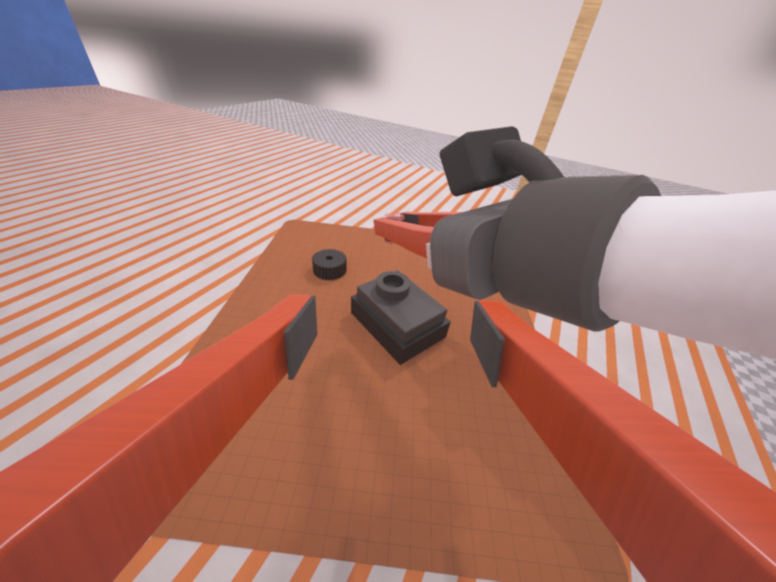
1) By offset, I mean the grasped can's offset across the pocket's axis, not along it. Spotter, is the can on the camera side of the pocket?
No

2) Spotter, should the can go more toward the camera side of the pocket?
Yes

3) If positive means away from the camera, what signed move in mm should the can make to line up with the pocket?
-3.4 mm

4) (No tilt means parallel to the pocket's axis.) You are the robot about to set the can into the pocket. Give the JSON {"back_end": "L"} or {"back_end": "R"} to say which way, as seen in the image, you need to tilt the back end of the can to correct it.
{"back_end": "R"}

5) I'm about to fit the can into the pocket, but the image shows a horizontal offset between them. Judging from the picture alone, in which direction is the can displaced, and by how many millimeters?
Left, 3.0 mm.

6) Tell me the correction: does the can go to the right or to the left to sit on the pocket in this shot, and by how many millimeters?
To the right, 3.0 millimeters

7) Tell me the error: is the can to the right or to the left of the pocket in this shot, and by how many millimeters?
To the left, 3.0 millimeters
